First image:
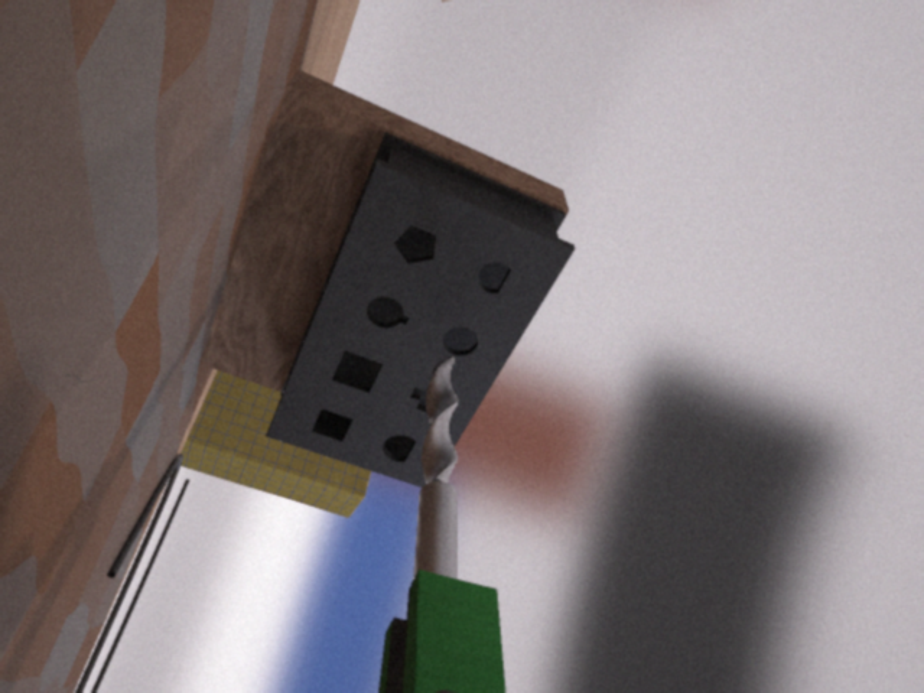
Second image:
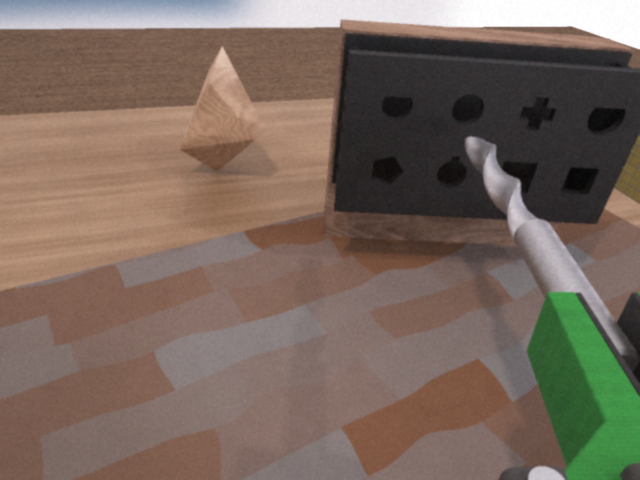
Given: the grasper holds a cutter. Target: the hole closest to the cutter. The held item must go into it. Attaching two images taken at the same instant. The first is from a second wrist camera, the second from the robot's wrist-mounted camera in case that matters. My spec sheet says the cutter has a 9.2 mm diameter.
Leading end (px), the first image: (443, 366)
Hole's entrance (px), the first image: (460, 341)
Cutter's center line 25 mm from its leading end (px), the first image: (441, 419)
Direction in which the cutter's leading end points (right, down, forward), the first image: [0.00, -0.55, 0.83]
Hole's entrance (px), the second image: (467, 109)
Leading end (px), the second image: (477, 143)
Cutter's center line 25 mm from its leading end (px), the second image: (499, 179)
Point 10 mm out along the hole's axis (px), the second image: (475, 120)
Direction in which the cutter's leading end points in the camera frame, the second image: [0.00, -0.58, 0.81]
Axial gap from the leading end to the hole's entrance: 16.5 mm
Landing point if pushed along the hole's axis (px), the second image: (464, 124)
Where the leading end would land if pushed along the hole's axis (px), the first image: (445, 335)

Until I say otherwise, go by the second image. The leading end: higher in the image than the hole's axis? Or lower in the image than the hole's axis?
Lower

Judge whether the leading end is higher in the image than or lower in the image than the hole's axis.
Lower
